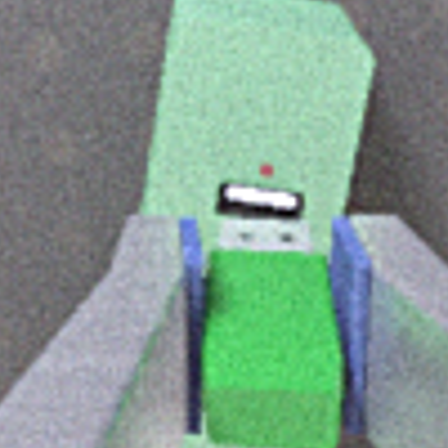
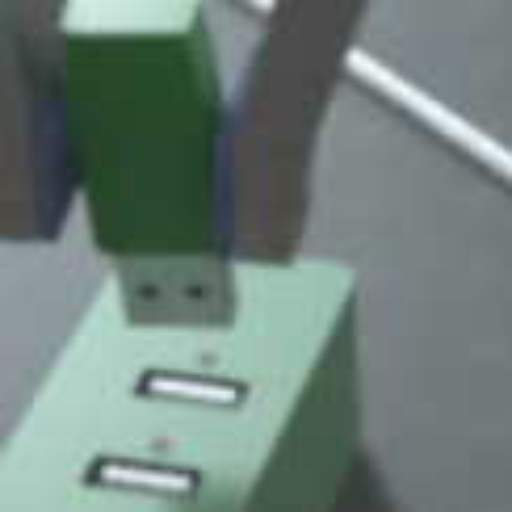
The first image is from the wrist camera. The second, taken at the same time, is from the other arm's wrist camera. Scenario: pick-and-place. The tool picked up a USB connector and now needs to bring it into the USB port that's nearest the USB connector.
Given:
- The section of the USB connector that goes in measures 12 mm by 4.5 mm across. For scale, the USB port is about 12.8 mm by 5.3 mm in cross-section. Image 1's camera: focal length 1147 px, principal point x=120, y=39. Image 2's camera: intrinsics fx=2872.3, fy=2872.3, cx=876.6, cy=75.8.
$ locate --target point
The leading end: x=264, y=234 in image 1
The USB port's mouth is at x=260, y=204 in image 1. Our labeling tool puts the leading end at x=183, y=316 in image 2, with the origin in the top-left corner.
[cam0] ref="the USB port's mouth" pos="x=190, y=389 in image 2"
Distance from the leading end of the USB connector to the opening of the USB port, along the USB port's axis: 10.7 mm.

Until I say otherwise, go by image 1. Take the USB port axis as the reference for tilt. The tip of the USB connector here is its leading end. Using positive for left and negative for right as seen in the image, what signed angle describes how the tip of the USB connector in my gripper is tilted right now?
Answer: -4°
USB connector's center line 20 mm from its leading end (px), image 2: x=159, y=177
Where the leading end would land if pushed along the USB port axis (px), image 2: x=189, y=389
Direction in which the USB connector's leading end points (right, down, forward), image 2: [-0.01, 0.80, 0.60]
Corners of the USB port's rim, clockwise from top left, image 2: x=145, y=366, x=252, y=382, x=237, y=412, x=128, y=395
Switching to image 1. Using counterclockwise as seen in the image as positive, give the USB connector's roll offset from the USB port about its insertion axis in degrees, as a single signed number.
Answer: 8
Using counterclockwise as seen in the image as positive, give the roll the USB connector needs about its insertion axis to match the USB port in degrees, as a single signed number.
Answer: -8
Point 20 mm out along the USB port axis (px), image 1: x=270, y=263
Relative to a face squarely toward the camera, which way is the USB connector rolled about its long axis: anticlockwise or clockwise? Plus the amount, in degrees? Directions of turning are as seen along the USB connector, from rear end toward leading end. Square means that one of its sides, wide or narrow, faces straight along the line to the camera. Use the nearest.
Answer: Clockwise, 4°
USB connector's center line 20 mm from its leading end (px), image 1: x=268, y=309
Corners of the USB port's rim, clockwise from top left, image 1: x=219, y=180, x=306, y=194, x=299, y=227, x=213, y=214
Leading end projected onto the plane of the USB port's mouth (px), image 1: x=259, y=204
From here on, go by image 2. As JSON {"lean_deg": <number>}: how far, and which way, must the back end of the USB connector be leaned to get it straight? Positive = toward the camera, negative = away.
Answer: {"lean_deg": -2}
